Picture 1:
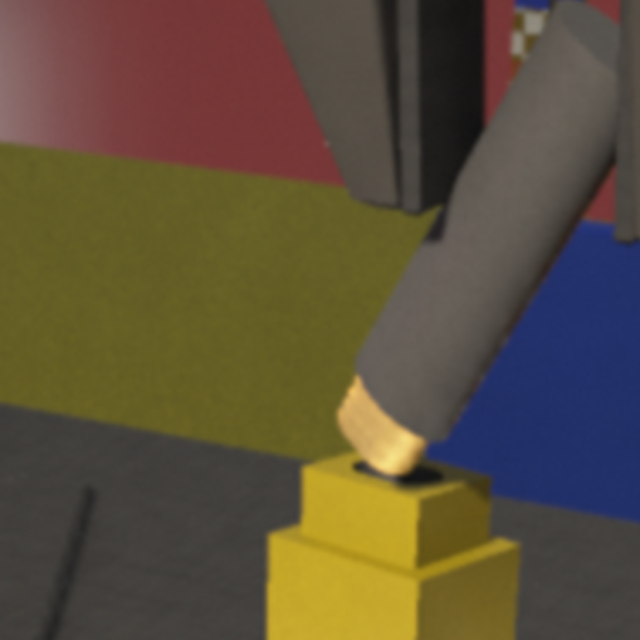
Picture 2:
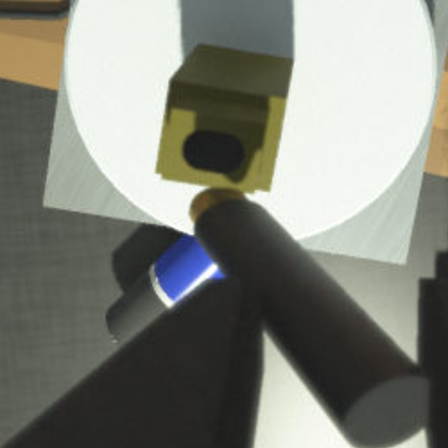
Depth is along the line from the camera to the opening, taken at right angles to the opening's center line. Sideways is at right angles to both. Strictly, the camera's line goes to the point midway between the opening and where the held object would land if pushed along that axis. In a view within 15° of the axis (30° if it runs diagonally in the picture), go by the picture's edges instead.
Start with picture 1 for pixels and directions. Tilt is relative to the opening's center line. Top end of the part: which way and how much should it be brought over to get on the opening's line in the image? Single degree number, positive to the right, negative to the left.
-24°
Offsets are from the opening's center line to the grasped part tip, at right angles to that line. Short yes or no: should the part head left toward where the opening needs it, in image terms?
No
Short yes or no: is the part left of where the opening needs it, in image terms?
Yes
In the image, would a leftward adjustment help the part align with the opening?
No
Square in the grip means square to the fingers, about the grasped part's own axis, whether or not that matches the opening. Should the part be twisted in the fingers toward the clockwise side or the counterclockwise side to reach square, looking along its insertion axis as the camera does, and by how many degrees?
the counterclockwise side, 17 degrees
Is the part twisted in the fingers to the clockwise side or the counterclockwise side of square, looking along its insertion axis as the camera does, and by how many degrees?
the clockwise side, 17 degrees
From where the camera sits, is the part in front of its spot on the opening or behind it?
in front
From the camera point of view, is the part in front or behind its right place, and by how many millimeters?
In front, 5.5 mm
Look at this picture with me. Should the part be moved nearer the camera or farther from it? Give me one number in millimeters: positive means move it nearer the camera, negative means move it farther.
-5.5 mm
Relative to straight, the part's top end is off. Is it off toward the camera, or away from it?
toward
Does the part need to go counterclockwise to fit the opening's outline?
Yes
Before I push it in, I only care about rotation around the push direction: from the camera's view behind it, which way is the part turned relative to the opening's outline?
Clockwise
